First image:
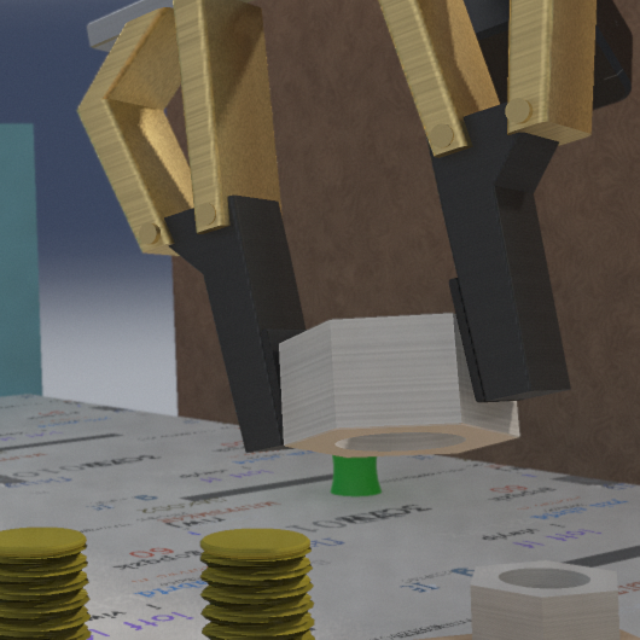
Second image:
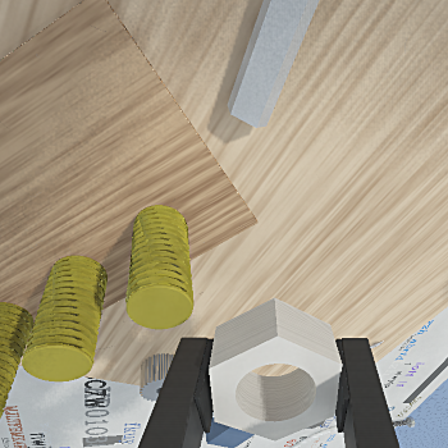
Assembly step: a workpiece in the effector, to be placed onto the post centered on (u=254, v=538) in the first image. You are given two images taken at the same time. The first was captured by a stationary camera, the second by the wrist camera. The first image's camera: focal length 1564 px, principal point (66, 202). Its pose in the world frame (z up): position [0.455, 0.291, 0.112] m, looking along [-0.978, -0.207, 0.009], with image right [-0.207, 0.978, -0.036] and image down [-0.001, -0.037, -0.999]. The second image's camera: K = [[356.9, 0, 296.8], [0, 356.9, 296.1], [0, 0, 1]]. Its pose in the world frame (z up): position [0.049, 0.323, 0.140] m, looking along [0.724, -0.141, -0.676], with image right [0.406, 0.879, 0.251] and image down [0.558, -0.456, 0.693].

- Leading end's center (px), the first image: (400, 442)
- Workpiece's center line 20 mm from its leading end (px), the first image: (392, 339)
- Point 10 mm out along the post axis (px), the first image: (253, 490)
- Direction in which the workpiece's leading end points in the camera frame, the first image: [0.01, 0.96, -0.29]
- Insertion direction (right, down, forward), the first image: [0.04, 1.00, -0.01]
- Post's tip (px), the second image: (160, 309)
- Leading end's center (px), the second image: (273, 350)
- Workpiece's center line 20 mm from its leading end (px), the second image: (276, 393)
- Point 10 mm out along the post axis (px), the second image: (160, 330)
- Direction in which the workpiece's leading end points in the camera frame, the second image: [-0.10, -0.52, 0.85]
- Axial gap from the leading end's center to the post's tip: 23.2 mm
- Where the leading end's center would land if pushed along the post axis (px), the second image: (261, 304)
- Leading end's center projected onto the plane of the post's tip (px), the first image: (404, 563)
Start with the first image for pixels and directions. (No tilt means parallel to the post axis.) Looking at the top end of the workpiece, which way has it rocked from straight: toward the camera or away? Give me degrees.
Away from the camera, 17°
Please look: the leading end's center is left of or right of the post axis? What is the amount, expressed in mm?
Right, 29.4 mm
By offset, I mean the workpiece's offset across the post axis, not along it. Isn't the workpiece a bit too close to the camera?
Yes
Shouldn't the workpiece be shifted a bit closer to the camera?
No
